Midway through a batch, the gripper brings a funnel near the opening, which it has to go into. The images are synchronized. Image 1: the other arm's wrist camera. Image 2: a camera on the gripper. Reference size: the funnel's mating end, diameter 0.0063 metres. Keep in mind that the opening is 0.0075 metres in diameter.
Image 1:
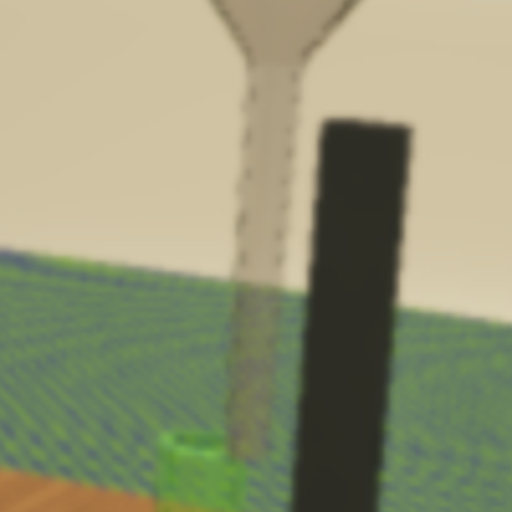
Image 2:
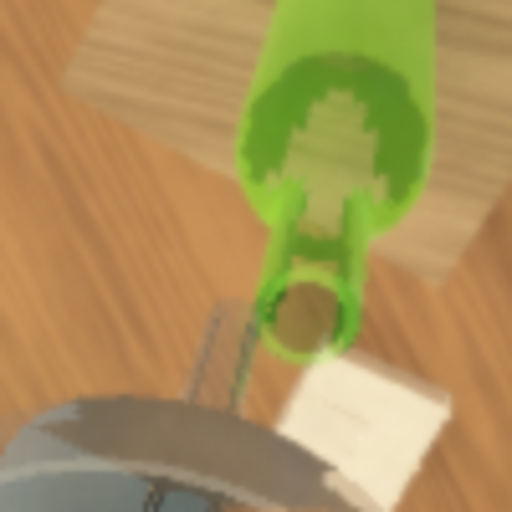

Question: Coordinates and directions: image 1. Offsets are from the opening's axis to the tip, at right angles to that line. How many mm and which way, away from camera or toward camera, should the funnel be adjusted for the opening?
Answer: 4.9 mm away from the camera.

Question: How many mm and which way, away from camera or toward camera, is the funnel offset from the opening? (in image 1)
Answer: 4.9 mm toward the camera.

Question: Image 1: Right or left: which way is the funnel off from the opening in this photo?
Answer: It's off to the right.
